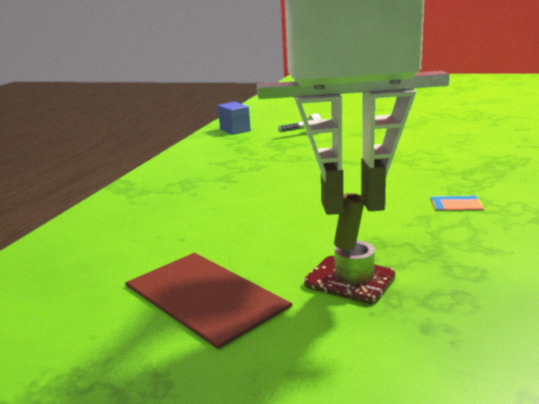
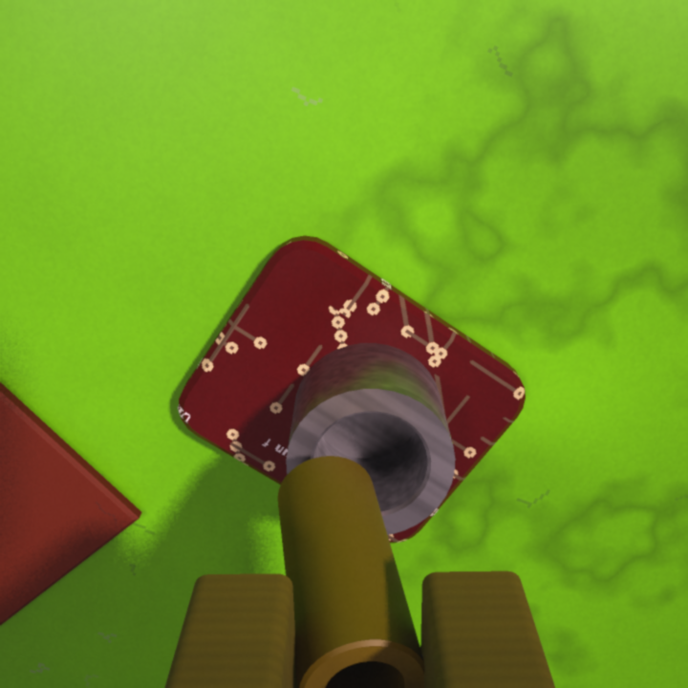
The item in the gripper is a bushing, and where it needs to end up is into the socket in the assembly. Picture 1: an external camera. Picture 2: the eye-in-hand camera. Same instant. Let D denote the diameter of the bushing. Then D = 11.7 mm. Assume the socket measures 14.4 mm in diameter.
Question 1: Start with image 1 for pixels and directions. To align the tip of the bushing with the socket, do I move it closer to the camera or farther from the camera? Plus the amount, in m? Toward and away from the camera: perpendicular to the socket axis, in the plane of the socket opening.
farther, 0.003 m

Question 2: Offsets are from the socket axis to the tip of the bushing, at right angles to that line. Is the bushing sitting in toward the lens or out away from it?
in

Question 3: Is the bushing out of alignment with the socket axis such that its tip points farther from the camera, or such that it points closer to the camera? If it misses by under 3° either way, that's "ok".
farther

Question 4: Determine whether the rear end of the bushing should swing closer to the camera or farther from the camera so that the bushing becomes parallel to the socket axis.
farther

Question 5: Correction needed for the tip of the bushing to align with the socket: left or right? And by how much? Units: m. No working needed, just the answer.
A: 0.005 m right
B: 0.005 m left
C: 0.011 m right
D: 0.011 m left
A

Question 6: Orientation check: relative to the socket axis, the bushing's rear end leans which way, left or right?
right

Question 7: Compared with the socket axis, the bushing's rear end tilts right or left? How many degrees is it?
right, 10°
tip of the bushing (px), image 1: (344, 244)
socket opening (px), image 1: (354, 249)
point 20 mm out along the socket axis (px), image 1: (354, 214)
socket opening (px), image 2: (370, 465)
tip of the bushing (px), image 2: (325, 495)
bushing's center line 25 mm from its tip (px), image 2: (359, 665)
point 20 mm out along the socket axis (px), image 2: (375, 566)
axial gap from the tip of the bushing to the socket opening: 0.004 m
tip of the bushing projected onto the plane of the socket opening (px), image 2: (326, 477)
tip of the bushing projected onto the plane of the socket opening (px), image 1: (344, 251)

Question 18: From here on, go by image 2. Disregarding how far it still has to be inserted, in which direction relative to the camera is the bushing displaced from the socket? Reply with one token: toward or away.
away

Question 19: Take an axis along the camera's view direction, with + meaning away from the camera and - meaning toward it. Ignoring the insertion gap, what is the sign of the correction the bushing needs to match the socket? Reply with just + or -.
-
